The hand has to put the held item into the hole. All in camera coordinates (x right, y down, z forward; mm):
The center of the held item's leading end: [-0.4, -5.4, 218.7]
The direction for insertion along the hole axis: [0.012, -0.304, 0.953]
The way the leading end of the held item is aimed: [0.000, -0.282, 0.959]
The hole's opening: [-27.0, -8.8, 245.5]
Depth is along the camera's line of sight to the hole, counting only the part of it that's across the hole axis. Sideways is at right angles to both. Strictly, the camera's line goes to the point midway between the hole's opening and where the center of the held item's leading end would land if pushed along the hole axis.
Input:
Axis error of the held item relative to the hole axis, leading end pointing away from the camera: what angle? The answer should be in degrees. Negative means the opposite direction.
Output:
1

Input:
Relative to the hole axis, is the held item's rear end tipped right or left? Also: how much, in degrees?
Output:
0°

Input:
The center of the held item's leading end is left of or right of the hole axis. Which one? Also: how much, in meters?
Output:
right, 0.0249 m

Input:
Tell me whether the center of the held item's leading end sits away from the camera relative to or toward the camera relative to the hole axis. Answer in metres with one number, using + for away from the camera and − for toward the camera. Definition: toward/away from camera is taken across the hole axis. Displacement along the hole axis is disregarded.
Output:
-0.0115
